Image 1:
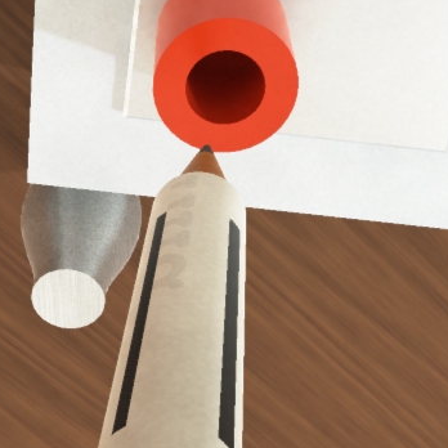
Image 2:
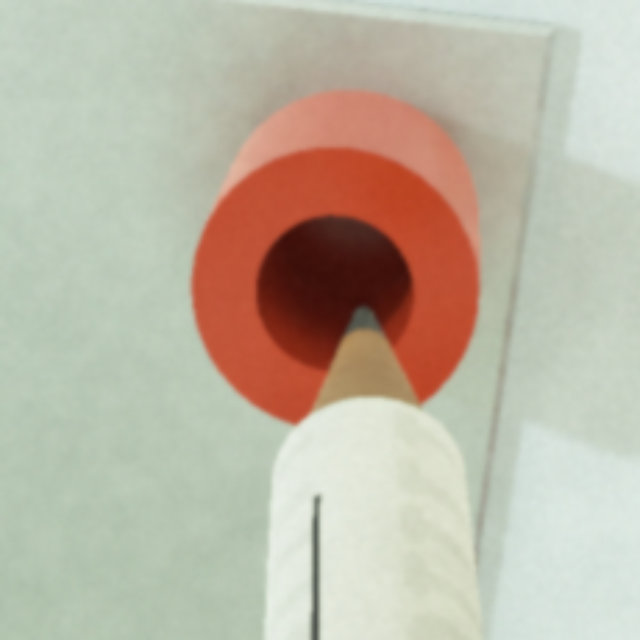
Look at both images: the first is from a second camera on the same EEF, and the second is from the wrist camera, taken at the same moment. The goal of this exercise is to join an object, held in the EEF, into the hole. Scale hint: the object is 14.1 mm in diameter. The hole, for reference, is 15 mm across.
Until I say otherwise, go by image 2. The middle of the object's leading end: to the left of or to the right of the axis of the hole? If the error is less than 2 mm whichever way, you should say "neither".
right

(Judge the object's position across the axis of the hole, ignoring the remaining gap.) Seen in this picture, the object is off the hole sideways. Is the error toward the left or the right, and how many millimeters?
Toward the right, 3 mm

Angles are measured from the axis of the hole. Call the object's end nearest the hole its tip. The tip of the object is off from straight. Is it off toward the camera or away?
toward

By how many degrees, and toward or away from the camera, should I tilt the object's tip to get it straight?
7 degrees, away from the camera.

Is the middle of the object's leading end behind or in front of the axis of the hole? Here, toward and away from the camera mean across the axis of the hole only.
in front

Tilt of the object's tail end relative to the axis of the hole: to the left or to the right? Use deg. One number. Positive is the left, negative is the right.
-5

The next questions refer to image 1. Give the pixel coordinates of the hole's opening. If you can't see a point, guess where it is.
x=225, y=88

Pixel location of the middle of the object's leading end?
x=206, y=148

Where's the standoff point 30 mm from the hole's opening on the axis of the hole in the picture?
x=230, y=166

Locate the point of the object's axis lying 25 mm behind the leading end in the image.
x=199, y=205

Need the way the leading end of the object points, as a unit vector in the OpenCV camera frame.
[0.13, -0.48, 0.87]

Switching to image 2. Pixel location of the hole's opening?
x=334, y=294

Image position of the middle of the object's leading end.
x=363, y=315

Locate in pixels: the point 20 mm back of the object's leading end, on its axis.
x=367, y=426

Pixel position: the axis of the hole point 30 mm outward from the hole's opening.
x=311, y=403

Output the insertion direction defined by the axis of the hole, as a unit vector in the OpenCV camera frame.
[0.06, -0.49, 0.87]

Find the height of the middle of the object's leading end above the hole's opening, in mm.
17 mm

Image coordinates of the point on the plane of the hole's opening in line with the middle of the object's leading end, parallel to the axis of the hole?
x=372, y=259

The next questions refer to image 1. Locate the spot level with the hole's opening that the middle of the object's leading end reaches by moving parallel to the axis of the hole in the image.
x=205, y=104

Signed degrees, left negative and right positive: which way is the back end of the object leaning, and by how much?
-3°

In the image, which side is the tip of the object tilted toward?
Right
